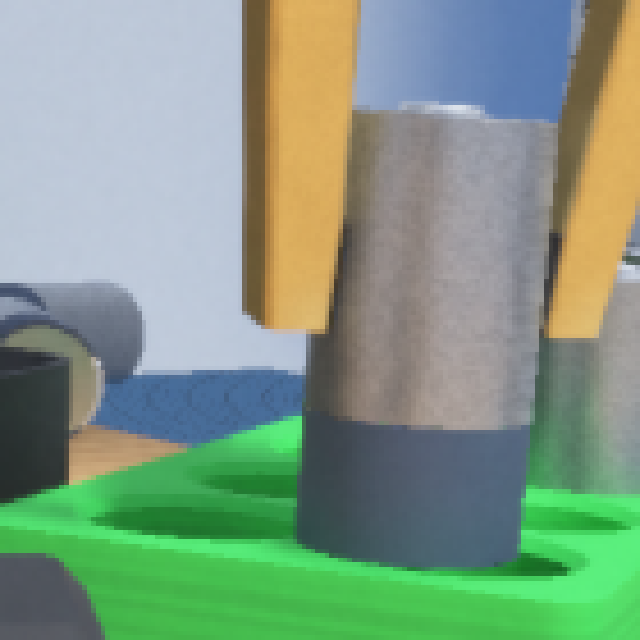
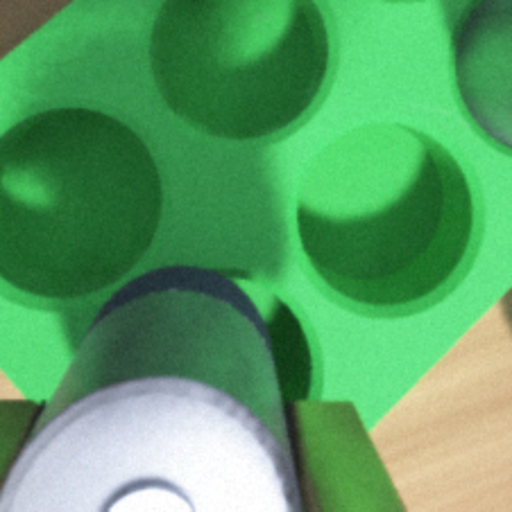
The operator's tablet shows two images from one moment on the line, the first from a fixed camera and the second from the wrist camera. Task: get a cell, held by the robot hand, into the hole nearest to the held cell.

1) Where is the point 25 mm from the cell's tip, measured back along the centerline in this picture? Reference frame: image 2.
(169, 413)
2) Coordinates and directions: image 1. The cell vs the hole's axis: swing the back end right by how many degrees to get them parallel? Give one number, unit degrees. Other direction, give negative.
0.0
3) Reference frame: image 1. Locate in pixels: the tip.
(406, 547)
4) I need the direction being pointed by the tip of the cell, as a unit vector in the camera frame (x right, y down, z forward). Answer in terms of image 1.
[-0.07, 0.96, 0.28]
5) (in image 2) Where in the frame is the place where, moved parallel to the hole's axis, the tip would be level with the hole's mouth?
(177, 360)
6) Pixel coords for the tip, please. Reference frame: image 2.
(177, 360)
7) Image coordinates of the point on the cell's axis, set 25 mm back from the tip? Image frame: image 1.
(420, 375)
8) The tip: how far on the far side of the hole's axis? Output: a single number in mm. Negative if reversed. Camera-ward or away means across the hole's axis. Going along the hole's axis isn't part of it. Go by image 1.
-1.2
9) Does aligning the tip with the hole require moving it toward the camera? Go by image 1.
No
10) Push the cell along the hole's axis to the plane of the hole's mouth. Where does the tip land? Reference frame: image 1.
(406, 548)
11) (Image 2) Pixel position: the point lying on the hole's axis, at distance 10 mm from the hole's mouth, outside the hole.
(218, 397)
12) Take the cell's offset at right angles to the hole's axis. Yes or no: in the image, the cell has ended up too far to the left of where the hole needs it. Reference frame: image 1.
Yes
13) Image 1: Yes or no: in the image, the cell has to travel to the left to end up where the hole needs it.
No
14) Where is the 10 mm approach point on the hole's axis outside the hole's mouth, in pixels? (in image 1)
(466, 483)
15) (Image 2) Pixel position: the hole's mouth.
(219, 377)
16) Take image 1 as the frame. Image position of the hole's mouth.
(460, 551)
